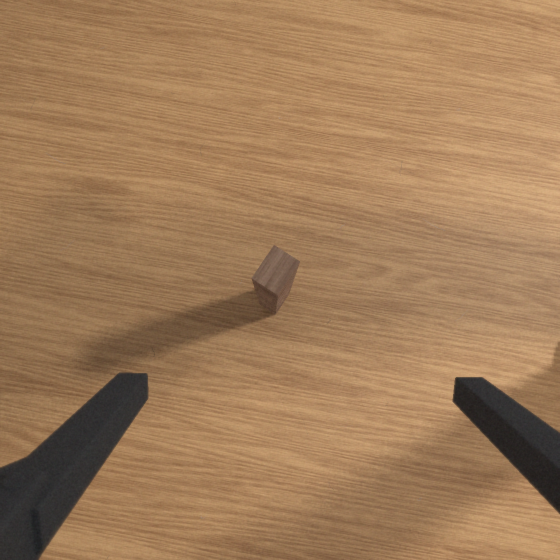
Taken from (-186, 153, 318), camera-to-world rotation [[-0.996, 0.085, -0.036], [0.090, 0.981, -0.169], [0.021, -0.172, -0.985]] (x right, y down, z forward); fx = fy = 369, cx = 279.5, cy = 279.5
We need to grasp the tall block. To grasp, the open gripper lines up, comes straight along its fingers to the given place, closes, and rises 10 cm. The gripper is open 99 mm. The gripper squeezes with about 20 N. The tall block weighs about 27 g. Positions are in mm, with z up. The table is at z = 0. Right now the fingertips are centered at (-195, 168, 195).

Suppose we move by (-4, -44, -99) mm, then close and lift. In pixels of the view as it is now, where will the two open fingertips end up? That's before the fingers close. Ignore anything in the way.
(206, 292) and (368, 294)

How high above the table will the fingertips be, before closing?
95 mm

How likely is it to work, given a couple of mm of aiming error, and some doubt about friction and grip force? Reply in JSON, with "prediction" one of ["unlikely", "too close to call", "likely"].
{"prediction": "likely"}
